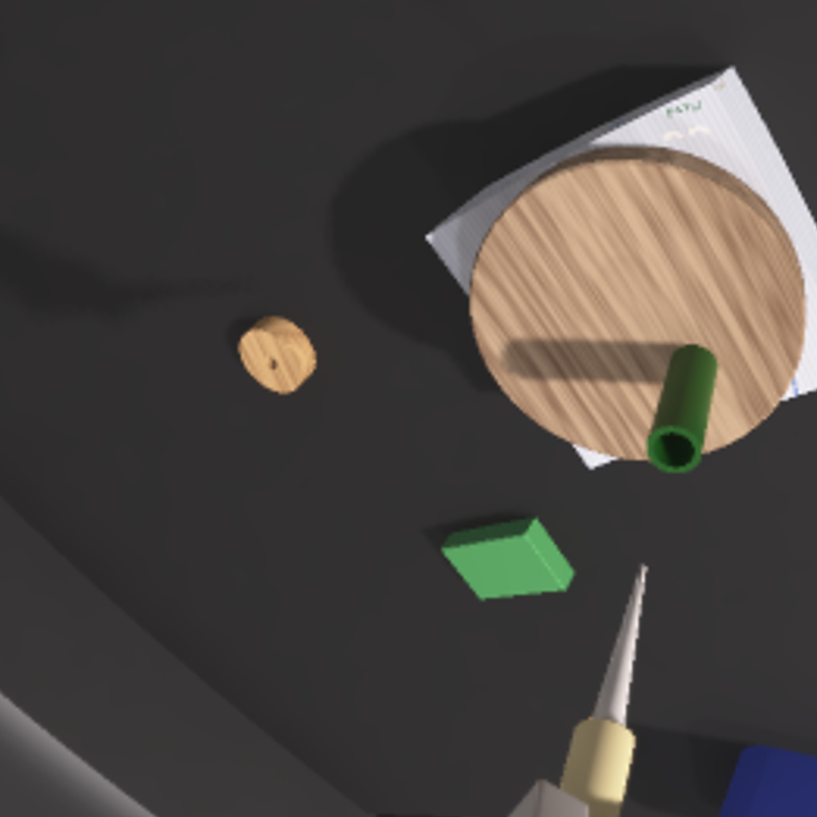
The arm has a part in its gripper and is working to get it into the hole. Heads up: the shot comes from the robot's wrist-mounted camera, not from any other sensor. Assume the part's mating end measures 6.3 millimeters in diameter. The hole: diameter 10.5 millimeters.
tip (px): (643, 567)
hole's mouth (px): (673, 450)
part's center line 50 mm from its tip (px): (598, 761)
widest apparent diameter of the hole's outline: 42 px
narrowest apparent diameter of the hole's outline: 34 px
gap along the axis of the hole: 40.8 mm
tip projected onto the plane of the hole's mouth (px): (669, 461)
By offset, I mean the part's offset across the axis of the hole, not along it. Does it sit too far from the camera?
Yes.
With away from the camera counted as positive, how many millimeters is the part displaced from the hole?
3.6 mm
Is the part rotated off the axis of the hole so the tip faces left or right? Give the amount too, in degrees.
left, 1 degree
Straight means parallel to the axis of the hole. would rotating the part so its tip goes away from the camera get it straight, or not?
yes
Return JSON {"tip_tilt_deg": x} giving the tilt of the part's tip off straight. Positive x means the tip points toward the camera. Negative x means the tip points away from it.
{"tip_tilt_deg": 2}
